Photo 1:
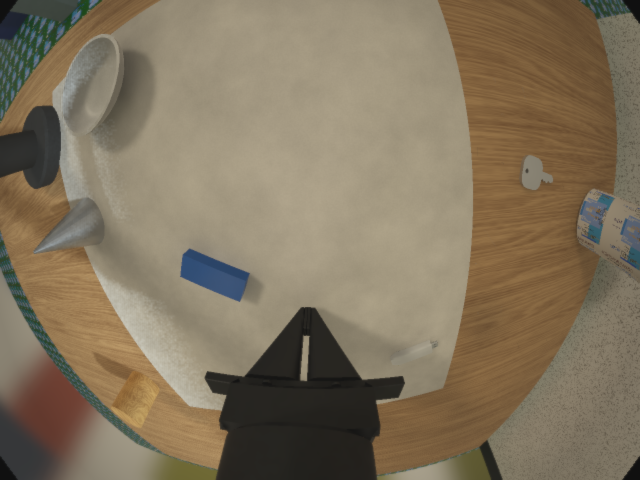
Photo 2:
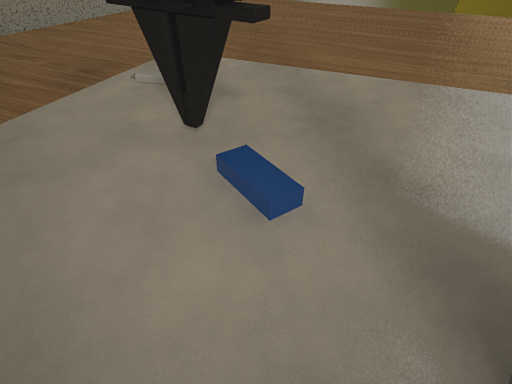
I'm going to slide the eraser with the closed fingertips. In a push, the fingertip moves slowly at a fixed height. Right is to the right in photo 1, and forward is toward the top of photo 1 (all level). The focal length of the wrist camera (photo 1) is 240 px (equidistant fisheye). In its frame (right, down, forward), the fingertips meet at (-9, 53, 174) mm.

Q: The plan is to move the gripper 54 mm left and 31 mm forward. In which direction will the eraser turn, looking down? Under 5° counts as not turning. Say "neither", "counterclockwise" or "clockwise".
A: counterclockwise
